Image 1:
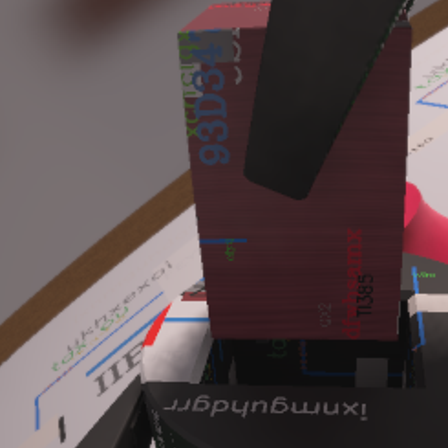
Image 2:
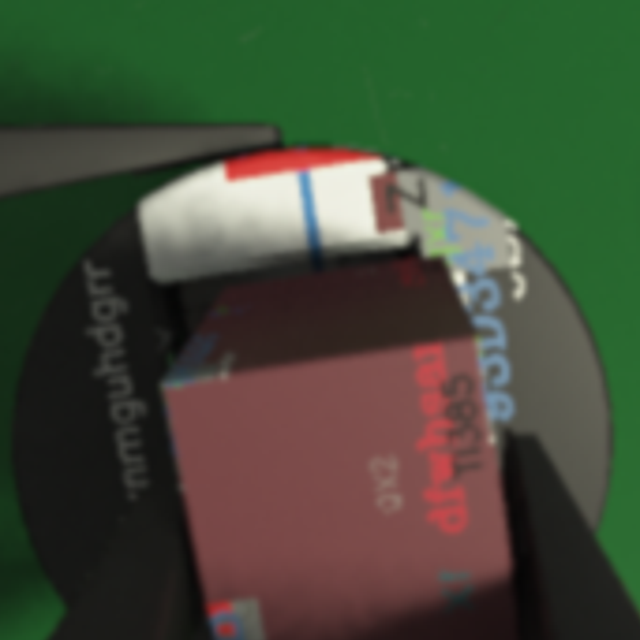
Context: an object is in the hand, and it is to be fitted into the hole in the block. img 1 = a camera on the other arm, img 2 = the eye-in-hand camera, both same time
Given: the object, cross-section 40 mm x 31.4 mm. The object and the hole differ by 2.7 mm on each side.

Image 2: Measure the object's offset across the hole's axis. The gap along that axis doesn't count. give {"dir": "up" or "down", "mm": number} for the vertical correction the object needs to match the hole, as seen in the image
{"dir": "down", "mm": 2.2}

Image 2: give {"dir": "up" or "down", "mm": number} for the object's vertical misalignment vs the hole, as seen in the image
{"dir": "up", "mm": 2.2}

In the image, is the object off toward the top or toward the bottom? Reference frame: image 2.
Top

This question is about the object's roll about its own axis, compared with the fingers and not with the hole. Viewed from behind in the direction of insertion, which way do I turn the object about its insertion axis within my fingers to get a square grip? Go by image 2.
Clockwise

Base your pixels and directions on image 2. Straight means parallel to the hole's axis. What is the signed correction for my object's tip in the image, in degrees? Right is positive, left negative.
-3°

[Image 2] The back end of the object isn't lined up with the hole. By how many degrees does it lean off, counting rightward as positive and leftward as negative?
-3°

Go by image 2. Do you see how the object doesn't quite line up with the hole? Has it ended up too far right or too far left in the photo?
It's ended up too far right.

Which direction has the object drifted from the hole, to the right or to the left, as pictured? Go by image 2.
It has drifted to the right.
